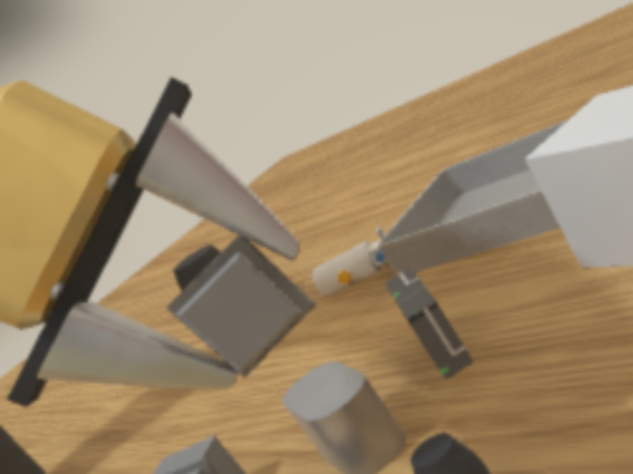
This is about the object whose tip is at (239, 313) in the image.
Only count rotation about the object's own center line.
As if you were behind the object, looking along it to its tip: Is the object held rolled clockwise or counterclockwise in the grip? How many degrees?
Counterclockwise, 18 degrees

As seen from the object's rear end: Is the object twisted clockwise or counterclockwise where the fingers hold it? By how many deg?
Counterclockwise, 18 degrees
